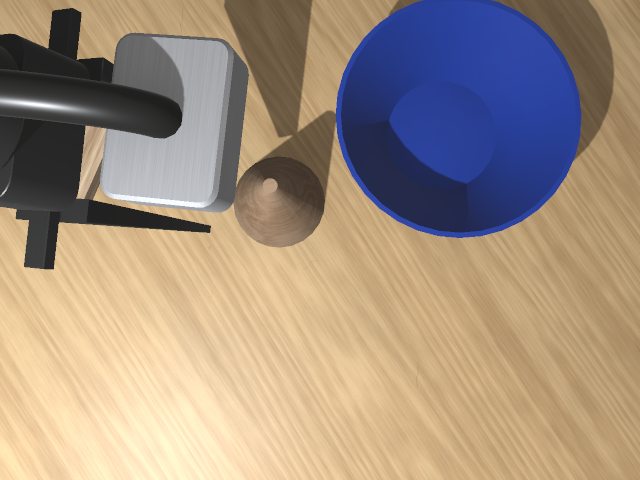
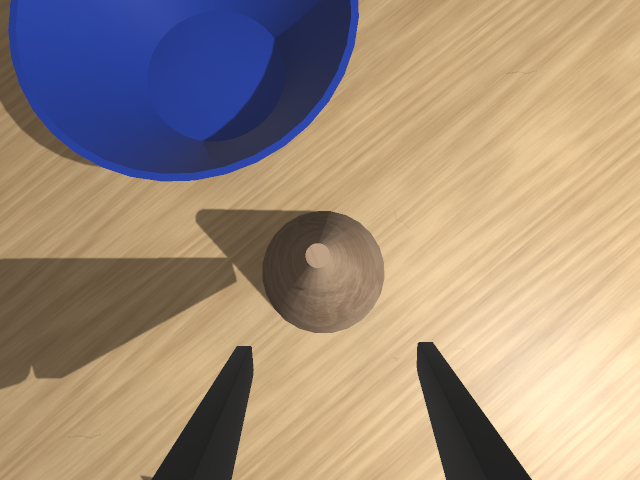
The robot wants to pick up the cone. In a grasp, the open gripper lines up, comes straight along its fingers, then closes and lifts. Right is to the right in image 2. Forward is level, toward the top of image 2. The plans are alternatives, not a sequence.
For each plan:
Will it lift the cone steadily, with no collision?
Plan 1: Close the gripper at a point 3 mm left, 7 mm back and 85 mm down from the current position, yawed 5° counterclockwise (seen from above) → No
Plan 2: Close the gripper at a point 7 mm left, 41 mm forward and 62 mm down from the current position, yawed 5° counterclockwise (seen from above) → Yes
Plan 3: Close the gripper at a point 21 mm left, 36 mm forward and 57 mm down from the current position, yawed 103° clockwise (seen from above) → No
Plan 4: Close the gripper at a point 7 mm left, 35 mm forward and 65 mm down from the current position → Yes
